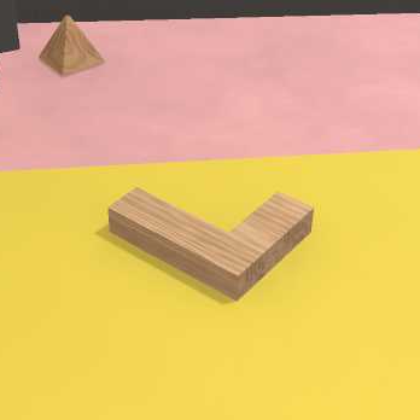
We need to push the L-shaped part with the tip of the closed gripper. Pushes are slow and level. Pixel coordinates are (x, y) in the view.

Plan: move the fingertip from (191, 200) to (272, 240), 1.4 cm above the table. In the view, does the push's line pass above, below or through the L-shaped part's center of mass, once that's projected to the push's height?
Above it

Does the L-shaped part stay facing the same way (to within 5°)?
No.
